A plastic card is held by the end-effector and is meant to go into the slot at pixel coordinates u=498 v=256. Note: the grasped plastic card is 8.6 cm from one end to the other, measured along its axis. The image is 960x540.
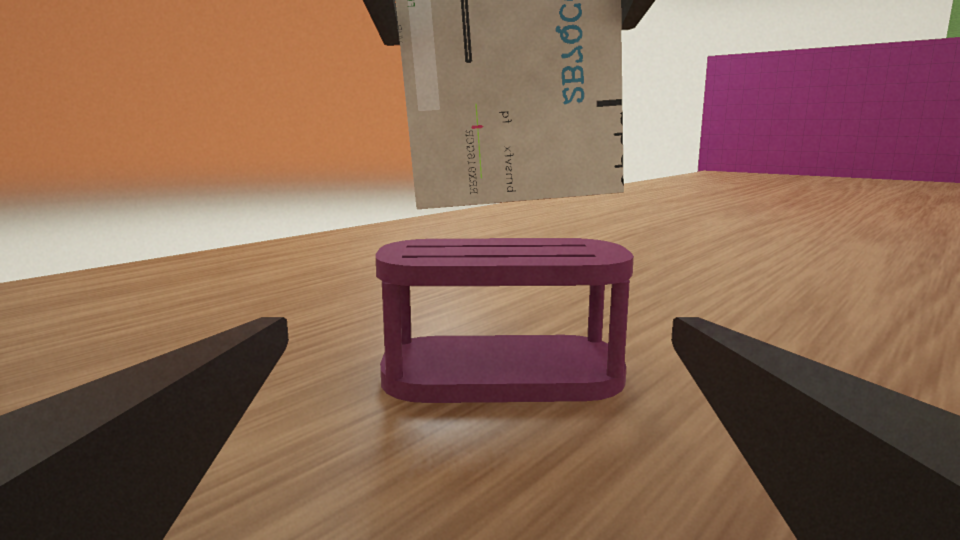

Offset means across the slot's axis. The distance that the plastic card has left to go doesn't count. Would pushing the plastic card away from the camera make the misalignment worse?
No
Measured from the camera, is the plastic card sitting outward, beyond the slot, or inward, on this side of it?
Inward
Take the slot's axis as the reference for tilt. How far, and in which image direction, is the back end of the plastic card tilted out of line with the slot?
4.2° to the left
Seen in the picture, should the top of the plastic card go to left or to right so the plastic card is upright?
right
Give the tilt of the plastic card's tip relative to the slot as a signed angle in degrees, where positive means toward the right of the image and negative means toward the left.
+4.2°
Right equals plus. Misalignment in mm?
6 mm
